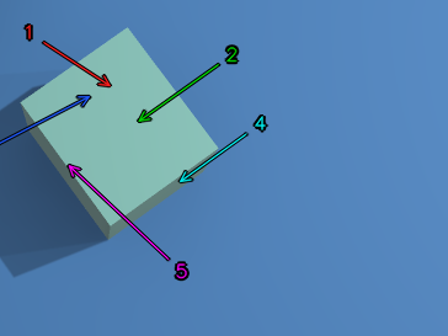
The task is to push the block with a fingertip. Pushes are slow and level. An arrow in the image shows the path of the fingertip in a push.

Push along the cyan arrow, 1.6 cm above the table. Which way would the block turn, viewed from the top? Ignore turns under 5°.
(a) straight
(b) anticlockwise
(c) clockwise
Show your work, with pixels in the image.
The push goes from (246, 134) to (180, 181).
In the image, it goes mostly left.
The center of mass is at (117, 139). Projected to the push's height, it's at (116, 144).
The push's line passes below the center of mass.
Pushing left, below the center of mass, turns it clockwise.
Answer: c
